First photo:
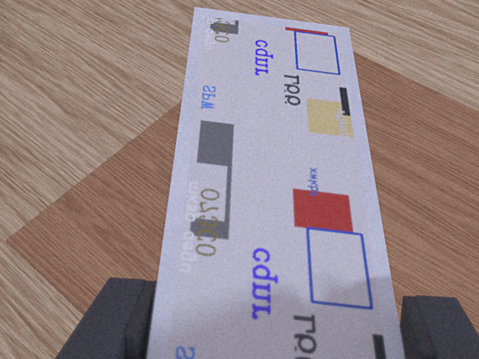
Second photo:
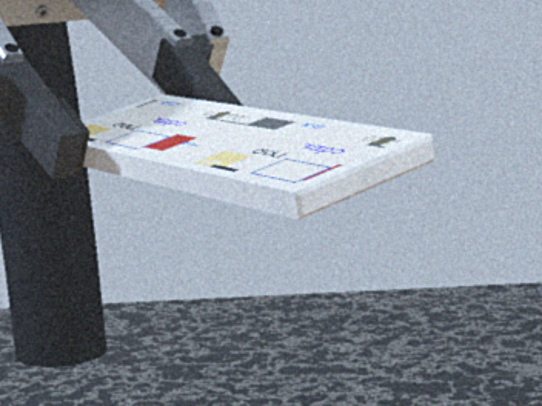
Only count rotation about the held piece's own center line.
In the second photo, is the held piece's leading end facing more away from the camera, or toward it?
Toward
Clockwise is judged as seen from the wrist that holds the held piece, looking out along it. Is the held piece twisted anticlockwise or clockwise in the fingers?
Clockwise
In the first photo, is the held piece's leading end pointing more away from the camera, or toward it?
Away
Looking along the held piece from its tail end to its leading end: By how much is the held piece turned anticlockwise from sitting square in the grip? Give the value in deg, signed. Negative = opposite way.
-10.2
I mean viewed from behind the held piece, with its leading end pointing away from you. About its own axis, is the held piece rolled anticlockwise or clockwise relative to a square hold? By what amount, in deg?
10.2 degrees clockwise
